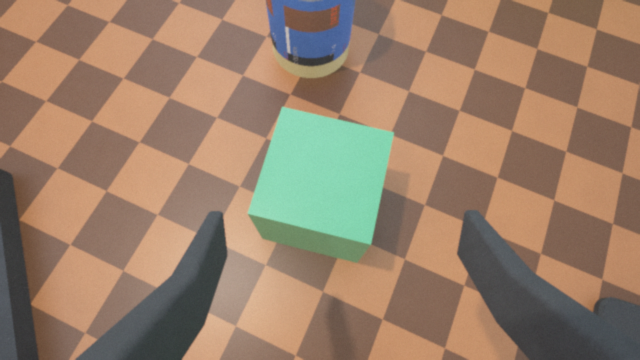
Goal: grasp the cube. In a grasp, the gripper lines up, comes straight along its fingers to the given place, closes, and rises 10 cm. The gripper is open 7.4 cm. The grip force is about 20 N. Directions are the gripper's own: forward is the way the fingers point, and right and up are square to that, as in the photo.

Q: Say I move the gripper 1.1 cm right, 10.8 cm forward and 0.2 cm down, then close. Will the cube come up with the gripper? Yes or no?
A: No

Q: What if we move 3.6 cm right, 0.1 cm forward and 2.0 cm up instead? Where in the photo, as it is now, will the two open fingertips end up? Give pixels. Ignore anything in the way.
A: [342, 176] and [590, 175]

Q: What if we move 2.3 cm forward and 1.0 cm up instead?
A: [235, 174] and [443, 174]
